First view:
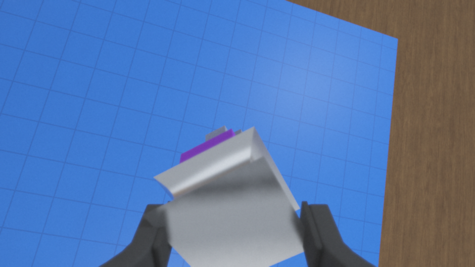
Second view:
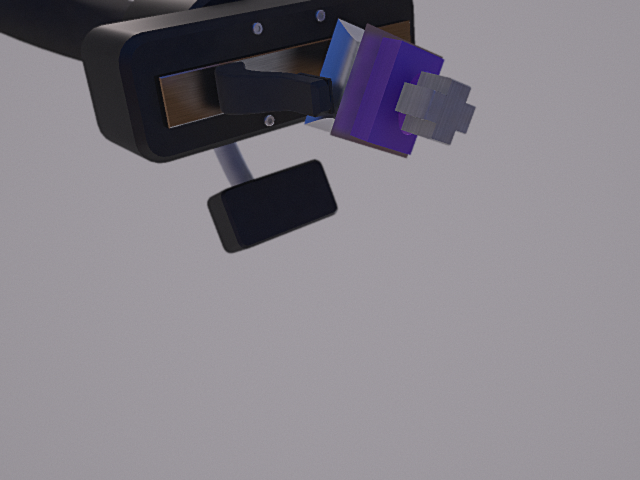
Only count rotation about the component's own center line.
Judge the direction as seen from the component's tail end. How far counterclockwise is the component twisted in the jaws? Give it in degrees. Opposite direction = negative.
28
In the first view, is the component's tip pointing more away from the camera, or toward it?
Away
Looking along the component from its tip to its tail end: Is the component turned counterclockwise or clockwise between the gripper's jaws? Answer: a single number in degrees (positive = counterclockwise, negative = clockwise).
-28
